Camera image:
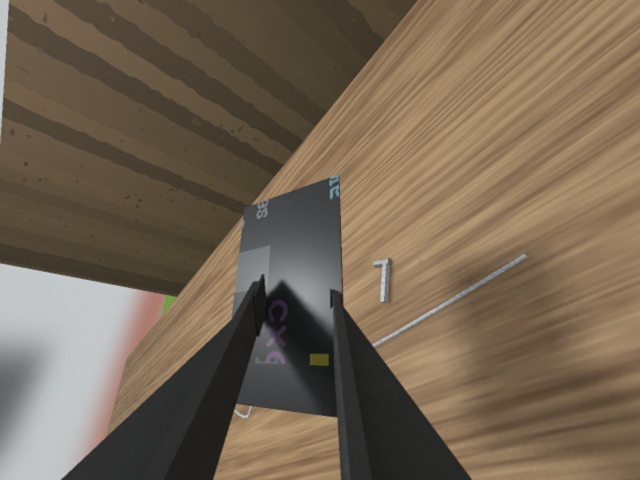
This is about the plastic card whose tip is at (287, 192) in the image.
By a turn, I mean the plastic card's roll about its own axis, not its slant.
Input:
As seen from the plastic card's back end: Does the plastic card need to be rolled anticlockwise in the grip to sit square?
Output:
no
